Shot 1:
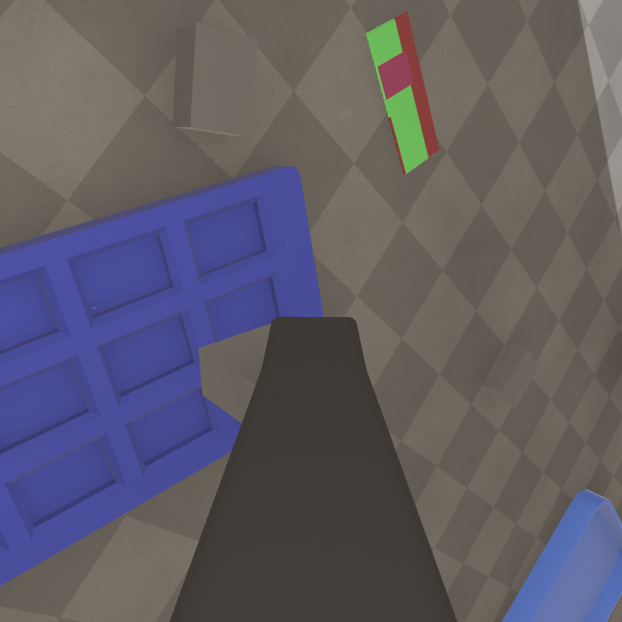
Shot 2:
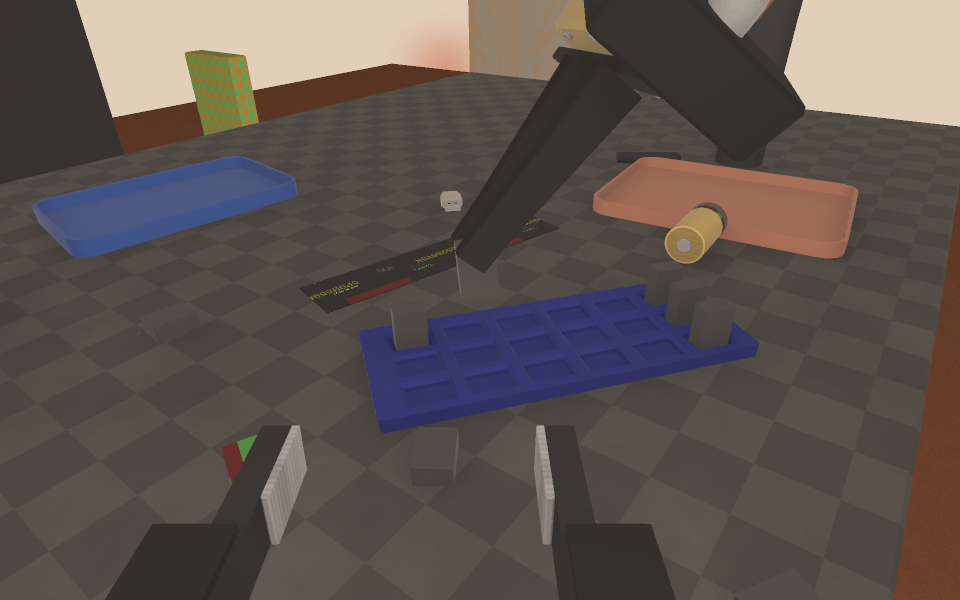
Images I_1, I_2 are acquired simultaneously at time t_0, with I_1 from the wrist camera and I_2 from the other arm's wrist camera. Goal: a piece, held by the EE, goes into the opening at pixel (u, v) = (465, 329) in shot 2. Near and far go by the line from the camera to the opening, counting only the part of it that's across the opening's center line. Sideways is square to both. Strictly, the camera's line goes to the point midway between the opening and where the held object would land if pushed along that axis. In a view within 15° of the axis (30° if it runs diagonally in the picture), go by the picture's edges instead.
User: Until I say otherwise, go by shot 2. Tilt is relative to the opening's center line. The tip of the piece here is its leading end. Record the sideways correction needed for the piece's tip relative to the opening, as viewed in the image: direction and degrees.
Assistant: Left, 4°
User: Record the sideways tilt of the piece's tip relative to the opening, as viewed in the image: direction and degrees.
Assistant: Right, 4°
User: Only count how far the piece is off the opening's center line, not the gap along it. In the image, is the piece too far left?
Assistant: No
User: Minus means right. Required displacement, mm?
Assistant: 7.0 mm
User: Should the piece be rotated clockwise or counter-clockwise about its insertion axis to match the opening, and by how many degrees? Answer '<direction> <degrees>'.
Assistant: counter-clockwise 8
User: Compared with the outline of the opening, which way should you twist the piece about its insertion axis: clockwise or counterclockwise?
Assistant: Twist it counterclockwise.
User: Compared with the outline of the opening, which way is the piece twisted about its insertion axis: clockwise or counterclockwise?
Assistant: It's twisted clockwise.
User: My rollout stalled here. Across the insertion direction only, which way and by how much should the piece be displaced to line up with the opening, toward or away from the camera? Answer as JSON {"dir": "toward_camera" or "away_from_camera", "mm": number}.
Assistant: {"dir": "away_from_camera", "mm": 34.9}
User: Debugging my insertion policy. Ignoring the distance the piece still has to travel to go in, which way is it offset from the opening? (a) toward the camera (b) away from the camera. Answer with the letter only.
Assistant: a
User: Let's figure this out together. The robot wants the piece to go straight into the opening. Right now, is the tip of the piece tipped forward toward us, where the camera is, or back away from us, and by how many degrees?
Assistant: Forward toward us, 4 degrees.
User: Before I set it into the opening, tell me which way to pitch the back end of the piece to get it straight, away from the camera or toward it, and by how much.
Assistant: Toward the camera by 4°
